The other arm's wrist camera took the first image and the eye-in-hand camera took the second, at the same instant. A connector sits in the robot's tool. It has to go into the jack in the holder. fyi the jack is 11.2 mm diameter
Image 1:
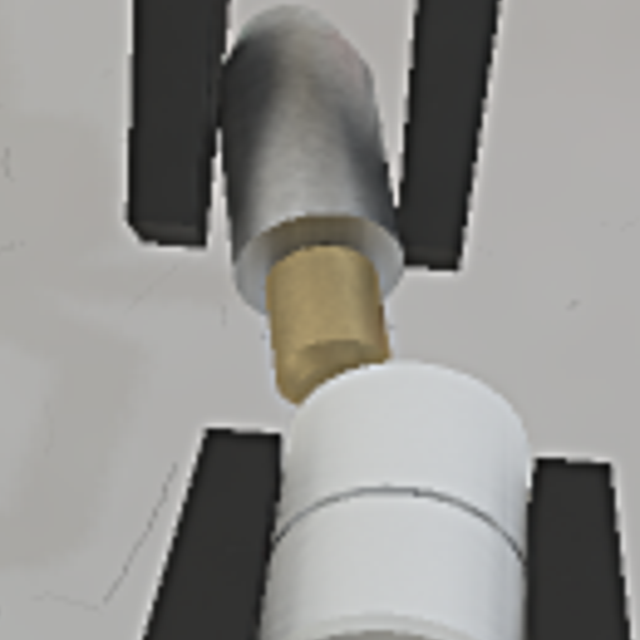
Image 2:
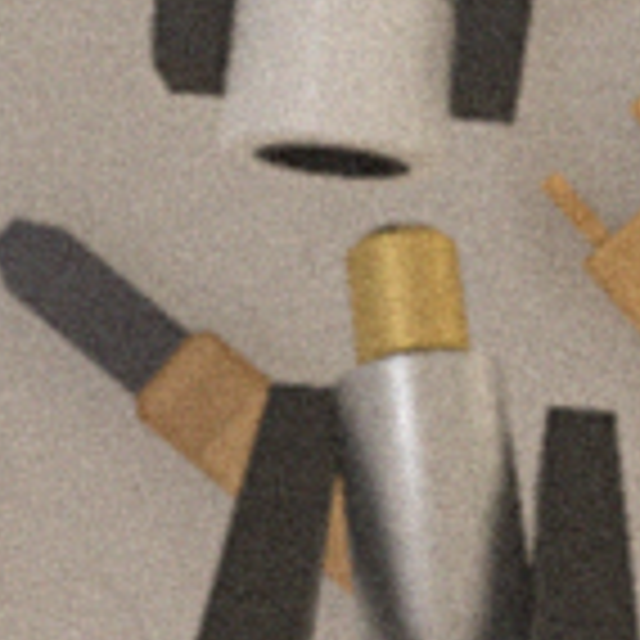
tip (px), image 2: (399, 236)
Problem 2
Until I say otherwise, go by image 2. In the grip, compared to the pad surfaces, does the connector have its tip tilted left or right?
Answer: left
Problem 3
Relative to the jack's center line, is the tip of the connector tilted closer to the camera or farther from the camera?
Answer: farther
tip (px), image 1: (336, 390)
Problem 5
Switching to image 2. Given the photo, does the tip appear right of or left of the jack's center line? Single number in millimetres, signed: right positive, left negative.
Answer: 6.9
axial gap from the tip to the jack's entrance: 6.6 mm
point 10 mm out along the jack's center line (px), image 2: (322, 266)
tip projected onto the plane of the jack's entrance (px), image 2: (405, 168)
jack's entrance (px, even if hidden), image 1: (409, 449)
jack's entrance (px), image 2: (332, 161)
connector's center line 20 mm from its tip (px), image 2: (424, 442)
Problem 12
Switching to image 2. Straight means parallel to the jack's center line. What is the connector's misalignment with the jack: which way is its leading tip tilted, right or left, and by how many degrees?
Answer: Left, 11 degrees
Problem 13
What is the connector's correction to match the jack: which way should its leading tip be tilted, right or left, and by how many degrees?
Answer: Right, 11 degrees
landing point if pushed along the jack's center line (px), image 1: (330, 441)
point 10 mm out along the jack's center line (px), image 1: (416, 373)
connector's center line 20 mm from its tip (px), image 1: (313, 222)
